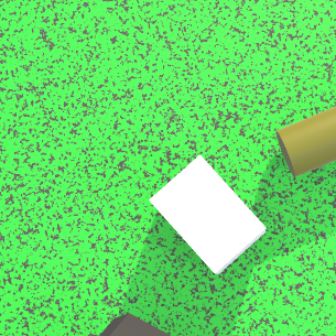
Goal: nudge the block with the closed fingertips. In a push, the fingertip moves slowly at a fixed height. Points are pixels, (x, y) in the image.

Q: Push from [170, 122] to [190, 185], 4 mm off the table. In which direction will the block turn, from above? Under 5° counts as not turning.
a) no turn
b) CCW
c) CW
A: a
